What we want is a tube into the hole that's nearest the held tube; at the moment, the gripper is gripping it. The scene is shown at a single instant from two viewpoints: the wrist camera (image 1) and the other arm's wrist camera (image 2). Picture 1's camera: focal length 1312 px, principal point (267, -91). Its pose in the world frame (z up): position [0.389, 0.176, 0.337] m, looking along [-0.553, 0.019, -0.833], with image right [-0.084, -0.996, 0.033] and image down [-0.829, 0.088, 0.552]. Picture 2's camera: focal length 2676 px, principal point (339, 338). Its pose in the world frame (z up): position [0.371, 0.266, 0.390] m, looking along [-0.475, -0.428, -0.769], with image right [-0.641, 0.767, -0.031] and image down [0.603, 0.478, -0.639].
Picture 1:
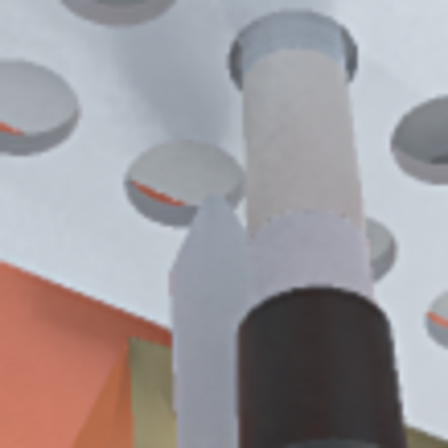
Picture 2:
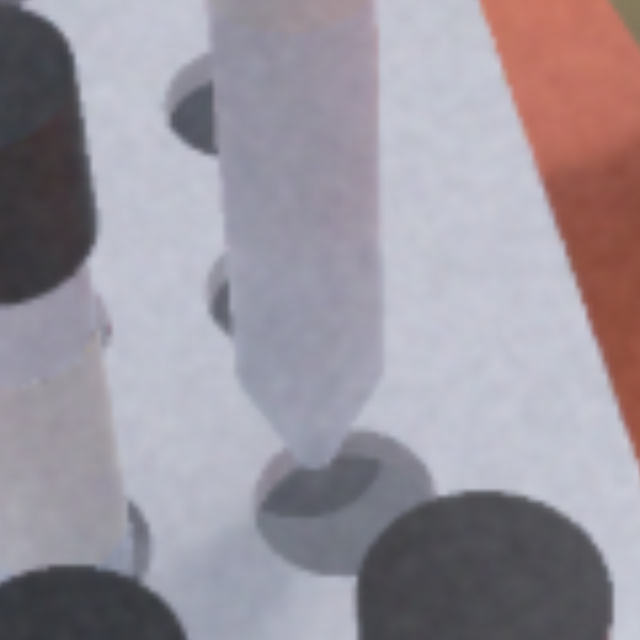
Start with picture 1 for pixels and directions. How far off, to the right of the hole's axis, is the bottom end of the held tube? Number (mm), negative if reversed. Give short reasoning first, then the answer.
Tip at (213, 202), hole at (185, 185)
Gap along the axis ≈ 2.5 mm
Pushed straight in, it lands at (213, 185)
Its miss has a component of 28.2 px to the right
Scale that way ≈ 9.31 px/mm
Offset = 28.2 / 9.31 = 3.0 mm
Answer: 3.0
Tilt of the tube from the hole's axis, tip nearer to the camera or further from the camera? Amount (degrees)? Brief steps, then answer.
Tip at (213, 202)
20 mm back along its center line: (228, 369)
If it were straight, that would be at (213, 360)
The difference has a component of 9.8 px further from the camera
At about 6.85 px/mm, that's 9.8 / 6.85 = 1.4 mm
Its back end leans asin(1.4 / 20) = 4° that way, so its tip points nearer to the camera
Answer: 4° nearer
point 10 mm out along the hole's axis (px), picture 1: (183, 257)
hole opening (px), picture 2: (344, 501)
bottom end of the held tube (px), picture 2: (315, 455)
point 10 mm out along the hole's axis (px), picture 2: (340, 414)
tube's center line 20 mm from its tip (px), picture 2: (304, 247)
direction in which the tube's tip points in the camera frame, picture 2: [0.03, 0.71, 0.70]
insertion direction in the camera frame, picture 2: [0.03, 0.64, 0.77]
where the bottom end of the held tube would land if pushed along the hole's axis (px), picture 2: (316, 476)
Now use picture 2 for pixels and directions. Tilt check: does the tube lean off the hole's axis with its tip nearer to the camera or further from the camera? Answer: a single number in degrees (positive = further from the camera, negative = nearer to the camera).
-6
